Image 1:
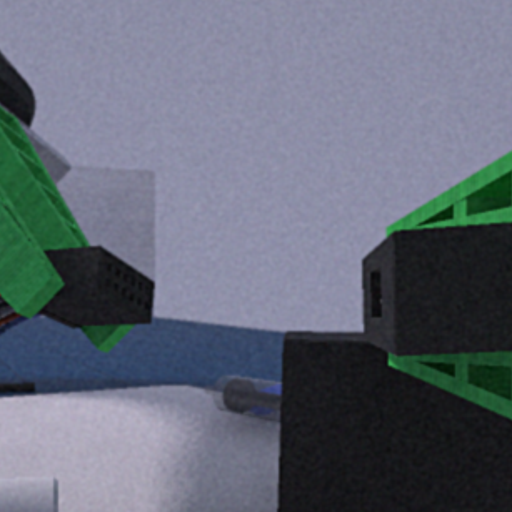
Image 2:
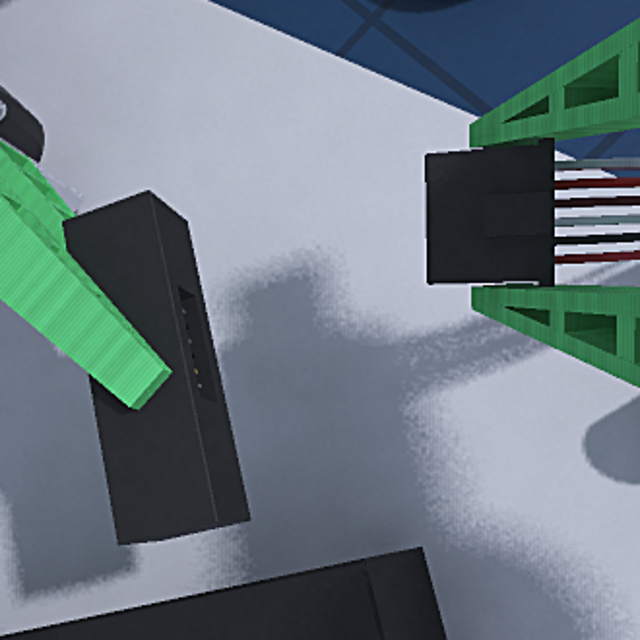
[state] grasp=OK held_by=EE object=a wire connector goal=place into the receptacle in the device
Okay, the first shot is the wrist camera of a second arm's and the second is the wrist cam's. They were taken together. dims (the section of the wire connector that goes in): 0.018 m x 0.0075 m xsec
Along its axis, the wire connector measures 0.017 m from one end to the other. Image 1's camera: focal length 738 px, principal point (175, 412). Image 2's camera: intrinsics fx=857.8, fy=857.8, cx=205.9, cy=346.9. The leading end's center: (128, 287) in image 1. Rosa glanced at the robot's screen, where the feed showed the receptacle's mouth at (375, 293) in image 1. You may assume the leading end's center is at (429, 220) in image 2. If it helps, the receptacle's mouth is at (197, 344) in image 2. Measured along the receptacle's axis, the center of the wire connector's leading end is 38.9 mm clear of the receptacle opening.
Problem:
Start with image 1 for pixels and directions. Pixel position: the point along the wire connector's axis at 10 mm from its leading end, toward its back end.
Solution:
(76, 290)

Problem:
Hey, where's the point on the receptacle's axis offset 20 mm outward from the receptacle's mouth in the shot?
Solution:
(251, 301)

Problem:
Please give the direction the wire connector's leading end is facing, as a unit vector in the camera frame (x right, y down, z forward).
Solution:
[0.90, 0.03, -0.44]

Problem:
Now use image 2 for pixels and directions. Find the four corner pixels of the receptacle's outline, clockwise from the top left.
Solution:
(177, 285), (195, 296), (218, 403), (200, 397)

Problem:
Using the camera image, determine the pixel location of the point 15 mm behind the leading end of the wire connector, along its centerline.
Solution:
(542, 214)

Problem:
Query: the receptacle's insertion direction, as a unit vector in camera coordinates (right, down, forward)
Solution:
[-0.92, 0.27, 0.30]

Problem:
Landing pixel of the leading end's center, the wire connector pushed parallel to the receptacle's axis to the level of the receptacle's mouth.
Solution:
(181, 298)

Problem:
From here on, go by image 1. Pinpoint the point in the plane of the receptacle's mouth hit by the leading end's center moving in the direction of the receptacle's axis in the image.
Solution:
(379, 270)

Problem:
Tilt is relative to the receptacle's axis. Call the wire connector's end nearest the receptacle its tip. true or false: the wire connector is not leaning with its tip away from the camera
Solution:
true

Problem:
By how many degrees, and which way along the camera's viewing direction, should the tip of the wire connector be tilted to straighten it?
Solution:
16° away from the camera

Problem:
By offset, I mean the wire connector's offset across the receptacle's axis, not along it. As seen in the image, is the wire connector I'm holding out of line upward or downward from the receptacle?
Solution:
upward

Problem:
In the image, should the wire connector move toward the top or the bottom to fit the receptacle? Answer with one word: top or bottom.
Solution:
bottom

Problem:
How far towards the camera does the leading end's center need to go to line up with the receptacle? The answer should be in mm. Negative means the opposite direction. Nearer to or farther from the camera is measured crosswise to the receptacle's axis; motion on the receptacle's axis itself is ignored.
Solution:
-6.9

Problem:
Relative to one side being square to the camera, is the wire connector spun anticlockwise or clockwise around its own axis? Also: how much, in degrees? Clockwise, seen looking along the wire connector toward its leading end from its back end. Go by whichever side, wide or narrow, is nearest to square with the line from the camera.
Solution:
Anticlockwise, 19°

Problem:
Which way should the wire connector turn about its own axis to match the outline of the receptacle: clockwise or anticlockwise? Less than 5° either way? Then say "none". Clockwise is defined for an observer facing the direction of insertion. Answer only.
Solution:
Clockwise

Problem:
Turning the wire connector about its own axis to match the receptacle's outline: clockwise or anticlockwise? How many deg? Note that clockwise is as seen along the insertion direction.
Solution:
Clockwise, 16°

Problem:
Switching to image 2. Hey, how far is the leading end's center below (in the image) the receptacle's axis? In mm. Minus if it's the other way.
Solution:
-7.7

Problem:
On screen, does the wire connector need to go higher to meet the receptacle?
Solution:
No
